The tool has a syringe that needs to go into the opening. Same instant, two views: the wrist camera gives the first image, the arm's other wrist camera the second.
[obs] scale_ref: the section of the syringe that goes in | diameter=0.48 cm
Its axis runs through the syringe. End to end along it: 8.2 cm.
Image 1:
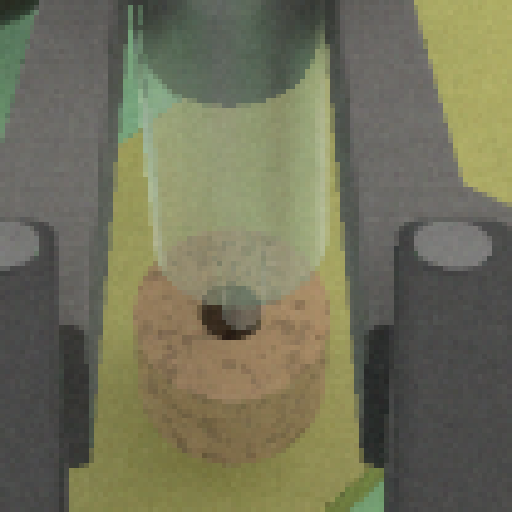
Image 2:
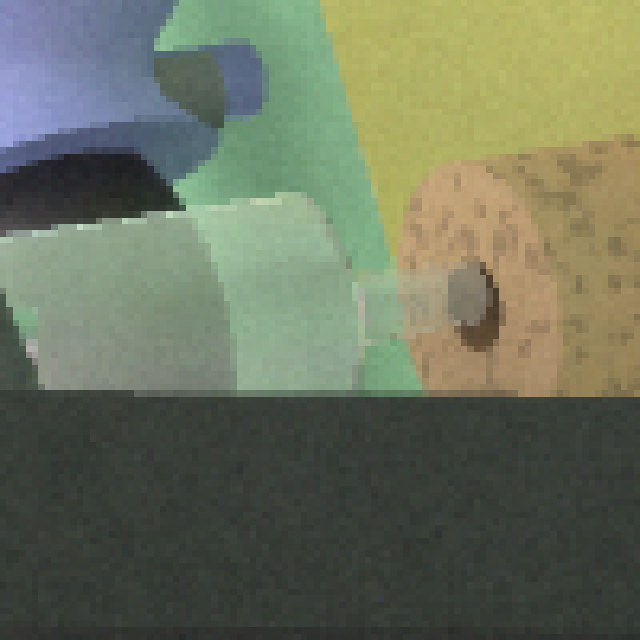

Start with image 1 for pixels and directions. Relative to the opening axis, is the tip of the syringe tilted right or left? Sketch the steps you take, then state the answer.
Tip at (243, 312)
30 mm back along its center line: (233, 106)
If it were straight, that would be at (246, 129)
The difference has a component of 12.9 px left
At about 11.66 px/mm, that's 12.9 / 11.66 = 1.1 mm
Its rear end leans asin(1.1 / 30) = 2° that way, so its tip points right
Final answer: right
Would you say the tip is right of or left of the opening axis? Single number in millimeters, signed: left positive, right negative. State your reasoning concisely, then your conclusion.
Tip at (243, 312), opening at (231, 311)
Gap along the axis ≈ 0.3 mm
Pushed straight in, it lands at (243, 314)
Its miss has a component of 11.9 px right
Scale that way ≈ 10.3 px/mm
Offset = 11.9 / 10.3 = 1.2 mm
Final answer: -1.2
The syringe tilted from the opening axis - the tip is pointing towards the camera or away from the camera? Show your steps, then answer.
If it were straight, the syringe would be seen about 31° from end-on
It's seen about 36° from end-on
Its rear end leans 36 - 31 = 5° away from the camera, so its tip points towards the camera
Final answer: towards
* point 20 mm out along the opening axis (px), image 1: (232, 195)
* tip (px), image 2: (474, 291)
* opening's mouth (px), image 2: (474, 304)
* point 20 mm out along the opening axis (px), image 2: (203, 351)
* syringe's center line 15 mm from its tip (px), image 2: (262, 324)
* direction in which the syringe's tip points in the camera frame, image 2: [0.97, -0.15, 0.21]
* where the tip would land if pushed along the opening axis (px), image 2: (478, 291)
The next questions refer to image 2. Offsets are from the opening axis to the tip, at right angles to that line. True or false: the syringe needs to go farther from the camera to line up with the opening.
True
